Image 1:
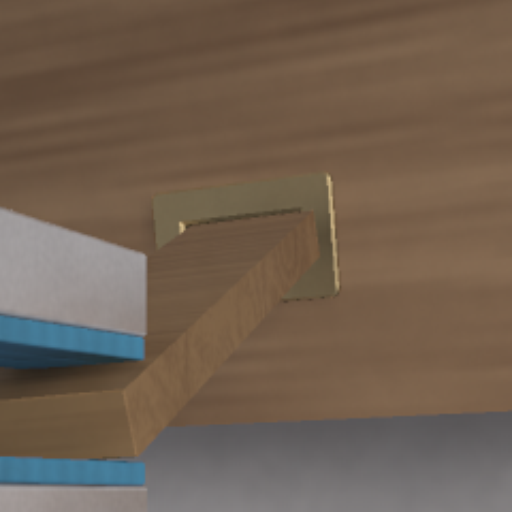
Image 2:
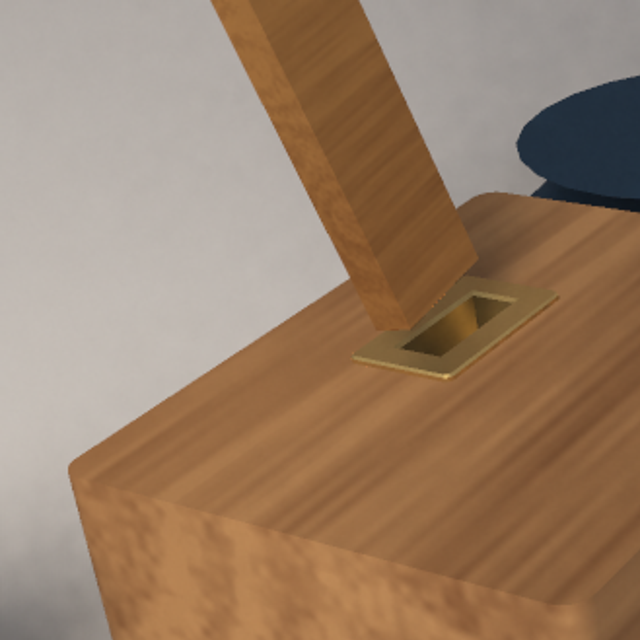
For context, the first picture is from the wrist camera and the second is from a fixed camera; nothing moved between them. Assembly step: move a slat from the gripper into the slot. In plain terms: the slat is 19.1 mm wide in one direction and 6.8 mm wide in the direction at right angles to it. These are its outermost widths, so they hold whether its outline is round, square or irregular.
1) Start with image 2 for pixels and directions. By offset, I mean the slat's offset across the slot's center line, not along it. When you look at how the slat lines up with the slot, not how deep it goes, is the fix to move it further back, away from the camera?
Yes
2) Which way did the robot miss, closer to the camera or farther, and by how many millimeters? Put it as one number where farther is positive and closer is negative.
-4.5 mm
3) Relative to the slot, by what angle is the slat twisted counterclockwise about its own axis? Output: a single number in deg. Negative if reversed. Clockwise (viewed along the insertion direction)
0
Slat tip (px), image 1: (255,240)
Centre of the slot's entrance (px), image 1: (241,243)
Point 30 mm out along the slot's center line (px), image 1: (149,245)
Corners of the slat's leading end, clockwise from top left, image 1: (191,225), (313,209), (320,255), (199,269)
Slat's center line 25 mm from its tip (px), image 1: (211,279)
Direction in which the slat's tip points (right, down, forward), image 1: [0.26, -0.39, 0.88]
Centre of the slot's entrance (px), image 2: (456,322)
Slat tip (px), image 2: (428,295)
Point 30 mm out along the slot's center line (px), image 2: (430,139)
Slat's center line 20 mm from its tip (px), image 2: (373,180)
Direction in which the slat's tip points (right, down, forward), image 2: [0.35, 0.80, 0.49]
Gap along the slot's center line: 7.2 mm
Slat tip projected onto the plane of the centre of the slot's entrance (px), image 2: (435,338)
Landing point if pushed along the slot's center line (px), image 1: (275,240)
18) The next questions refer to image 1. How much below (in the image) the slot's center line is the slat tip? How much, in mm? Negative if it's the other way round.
-0.5
